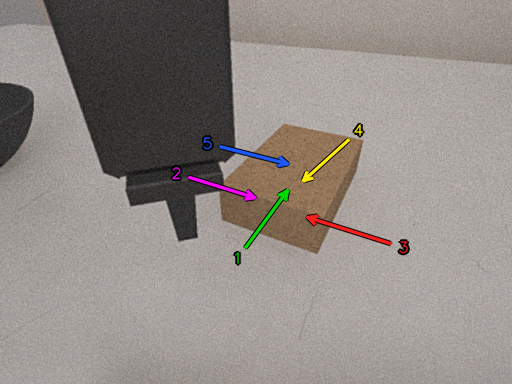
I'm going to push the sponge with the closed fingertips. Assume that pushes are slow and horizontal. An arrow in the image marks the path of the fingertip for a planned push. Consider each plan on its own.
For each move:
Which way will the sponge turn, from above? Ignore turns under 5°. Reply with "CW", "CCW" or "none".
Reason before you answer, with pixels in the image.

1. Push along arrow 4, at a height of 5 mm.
Center of mass: (297, 177)
Path: (348, 139) to (303, 180)
The line of the push goes through the center of mass.
That leaves almost no lever to turn it.
Answer: none

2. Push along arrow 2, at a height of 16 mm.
Center of mass: (297, 177)
Path: (189, 177) to (254, 197)
Looking along the push, its line passes 36 mm right of the center of mass.
Pushing on the right turns it counterclockwise.
Answer: CCW
